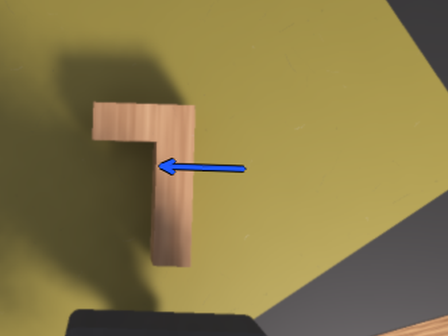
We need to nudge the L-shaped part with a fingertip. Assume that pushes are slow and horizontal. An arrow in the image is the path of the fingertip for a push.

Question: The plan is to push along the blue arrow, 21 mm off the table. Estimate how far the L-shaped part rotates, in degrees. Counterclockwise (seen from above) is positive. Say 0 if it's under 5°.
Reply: 0
